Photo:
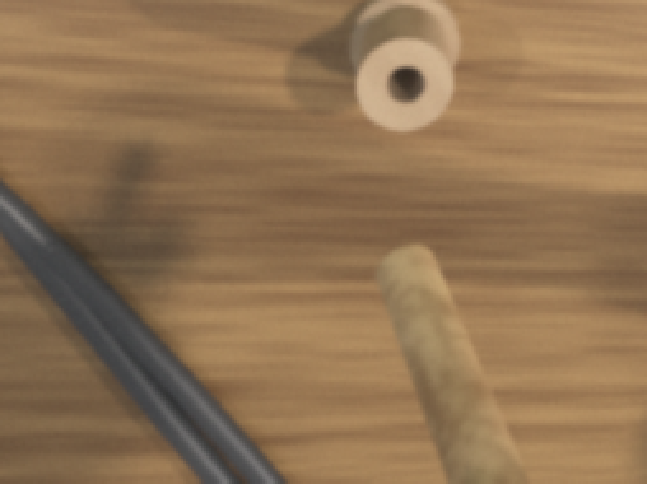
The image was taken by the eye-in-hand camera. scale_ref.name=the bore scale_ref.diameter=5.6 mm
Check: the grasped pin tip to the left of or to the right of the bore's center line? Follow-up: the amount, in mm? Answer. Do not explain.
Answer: 0.3 mm left

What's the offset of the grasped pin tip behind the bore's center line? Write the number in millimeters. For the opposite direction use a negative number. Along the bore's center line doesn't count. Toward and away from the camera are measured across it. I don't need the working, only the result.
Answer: -2.3

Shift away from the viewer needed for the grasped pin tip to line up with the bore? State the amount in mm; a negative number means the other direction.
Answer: 2.3

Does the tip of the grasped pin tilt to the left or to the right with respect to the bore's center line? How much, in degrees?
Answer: 16 degrees left

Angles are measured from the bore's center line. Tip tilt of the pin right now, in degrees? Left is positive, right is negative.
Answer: +16°

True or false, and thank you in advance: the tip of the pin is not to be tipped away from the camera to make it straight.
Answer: False

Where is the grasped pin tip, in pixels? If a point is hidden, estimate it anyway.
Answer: (403, 262)

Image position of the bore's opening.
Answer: (405, 85)

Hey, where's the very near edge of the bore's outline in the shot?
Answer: (405, 66)

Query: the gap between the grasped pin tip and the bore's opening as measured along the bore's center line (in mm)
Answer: 59.0

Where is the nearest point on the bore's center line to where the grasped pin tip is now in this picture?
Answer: (406, 285)

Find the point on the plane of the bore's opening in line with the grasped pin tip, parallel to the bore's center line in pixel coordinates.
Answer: (403, 70)
